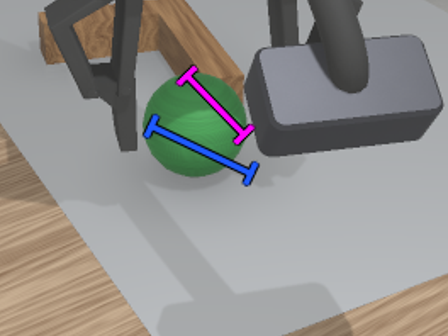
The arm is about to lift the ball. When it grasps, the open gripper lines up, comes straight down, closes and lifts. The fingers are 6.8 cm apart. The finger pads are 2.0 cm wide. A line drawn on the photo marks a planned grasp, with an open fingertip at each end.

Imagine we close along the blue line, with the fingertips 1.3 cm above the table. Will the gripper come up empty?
No
